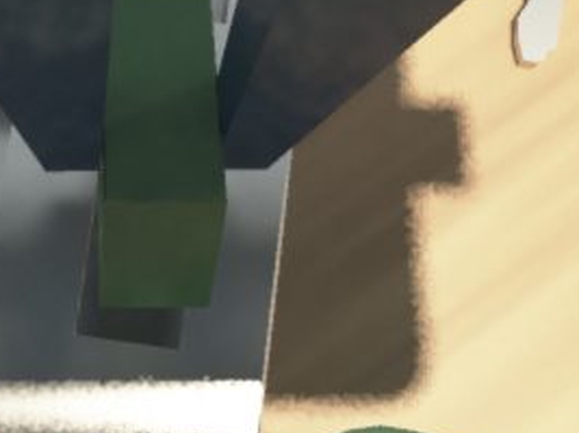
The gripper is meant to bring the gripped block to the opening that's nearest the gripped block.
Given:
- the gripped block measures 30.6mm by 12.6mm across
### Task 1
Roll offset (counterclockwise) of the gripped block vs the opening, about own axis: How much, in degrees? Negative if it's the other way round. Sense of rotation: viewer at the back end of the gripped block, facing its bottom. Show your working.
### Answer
Across its bottom, its midline runs from [97, 197] to [201, 197]
Matched to the opening, that would run from [98, 191] to [201, 203]
So it's rolled about 9° counterclockwise
Answer: 9
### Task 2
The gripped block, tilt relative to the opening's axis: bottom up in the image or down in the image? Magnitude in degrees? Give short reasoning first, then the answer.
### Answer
Bottom at [149, 197]
20 mm back along its center line: [158, 98]
If it were straight, that would be at [159, 148]
The difference has a component of 53.3 px up in the image
At about 8.8 px/mm, that's 53.3 / 8.8 = 6.1 mm
Its back end leans asin(6.1 / 20) = 18° that way, so its bottom points down in the image
Answer: Down, 18°
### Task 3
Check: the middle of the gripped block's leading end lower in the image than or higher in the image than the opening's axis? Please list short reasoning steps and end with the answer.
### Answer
Bottom at [149, 197], opening at [145, 219]
Gap along the axis ≈ 6.7 mm
Pushed straight in, it lands at [146, 211]
Its miss has a component of 8.1 px up in the image
Scale that way ≈ 7.66 px/mm
Offset = 8.1 / 7.66 = 1.1 mm
Answer: Higher
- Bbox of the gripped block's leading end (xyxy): [95, 96, 208, 308]
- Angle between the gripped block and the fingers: 17°
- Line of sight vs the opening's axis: 15°
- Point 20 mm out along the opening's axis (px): [155, 175]
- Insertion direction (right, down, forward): [0.03, 0.24, 0.97]
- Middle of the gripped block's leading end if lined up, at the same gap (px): [148, 205]
